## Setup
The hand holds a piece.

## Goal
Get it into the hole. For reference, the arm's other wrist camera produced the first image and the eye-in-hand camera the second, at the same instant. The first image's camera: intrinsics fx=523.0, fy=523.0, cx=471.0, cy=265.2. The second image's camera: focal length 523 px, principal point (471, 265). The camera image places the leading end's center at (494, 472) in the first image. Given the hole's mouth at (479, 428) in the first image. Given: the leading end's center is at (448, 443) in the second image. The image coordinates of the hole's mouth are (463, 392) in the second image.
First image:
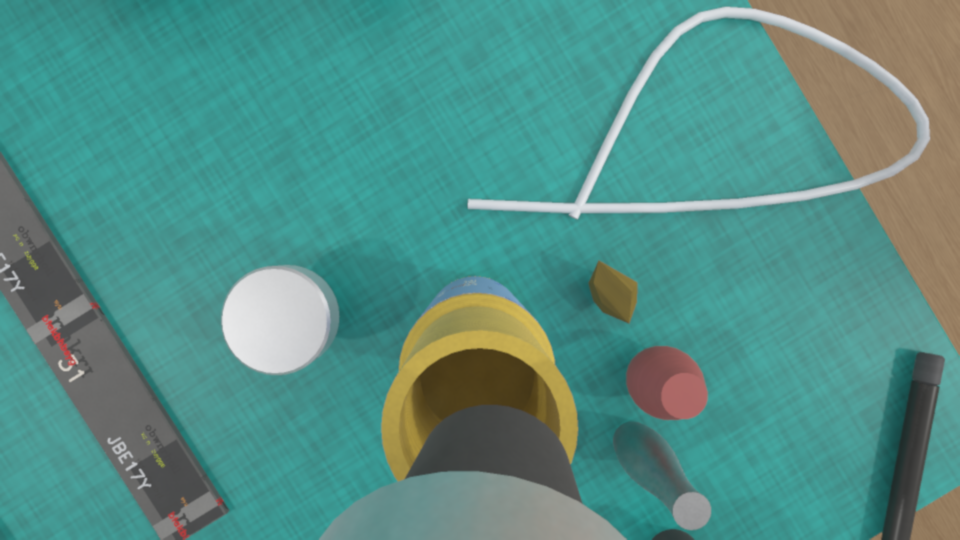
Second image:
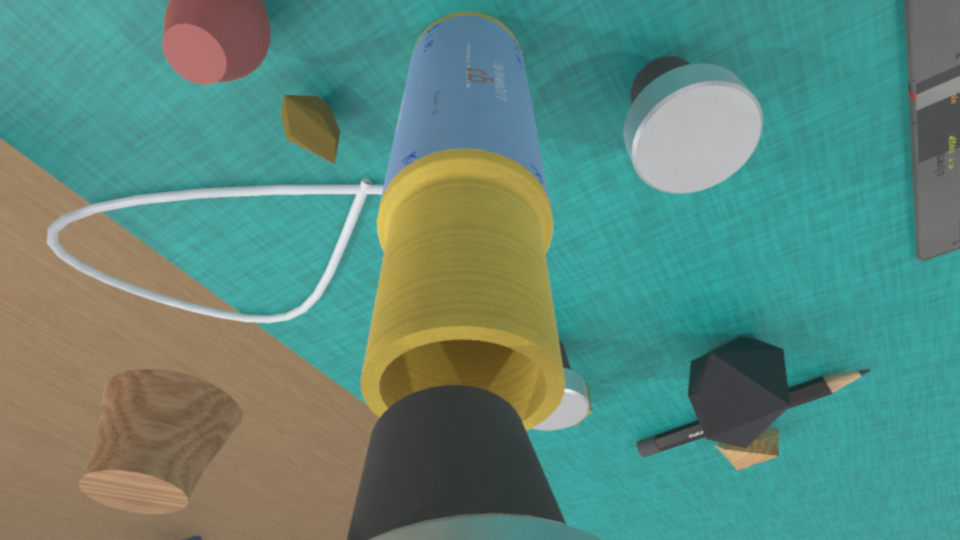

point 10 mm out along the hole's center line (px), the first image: (480, 450)
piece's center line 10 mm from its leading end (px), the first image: (489, 521)
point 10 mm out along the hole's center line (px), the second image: (462, 449)
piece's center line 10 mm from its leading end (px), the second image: (453, 504)
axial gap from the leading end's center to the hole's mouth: 11 mm
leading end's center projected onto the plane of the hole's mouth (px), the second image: (450, 381)
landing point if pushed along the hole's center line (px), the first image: (491, 445)
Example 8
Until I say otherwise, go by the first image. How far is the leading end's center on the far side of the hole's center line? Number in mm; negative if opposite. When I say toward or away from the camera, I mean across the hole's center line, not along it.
+3
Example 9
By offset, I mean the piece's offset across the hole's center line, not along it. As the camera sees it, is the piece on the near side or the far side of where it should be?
the far side
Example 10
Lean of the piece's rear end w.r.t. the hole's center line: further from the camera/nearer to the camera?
further
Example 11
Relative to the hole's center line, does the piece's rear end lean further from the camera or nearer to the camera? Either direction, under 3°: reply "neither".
further
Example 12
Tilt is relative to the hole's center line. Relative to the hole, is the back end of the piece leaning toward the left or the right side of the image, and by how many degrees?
Toward the left side, 7 degrees
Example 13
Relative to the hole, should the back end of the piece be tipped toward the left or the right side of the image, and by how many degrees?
Toward the right side, 7 degrees
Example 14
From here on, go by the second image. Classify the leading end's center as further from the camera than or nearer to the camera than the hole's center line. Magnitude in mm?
3 mm nearer
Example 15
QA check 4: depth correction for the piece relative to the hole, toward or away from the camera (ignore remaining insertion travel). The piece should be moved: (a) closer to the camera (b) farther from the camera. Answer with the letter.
b
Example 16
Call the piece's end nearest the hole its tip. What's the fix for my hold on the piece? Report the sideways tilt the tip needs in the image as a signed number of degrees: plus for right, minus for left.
6°
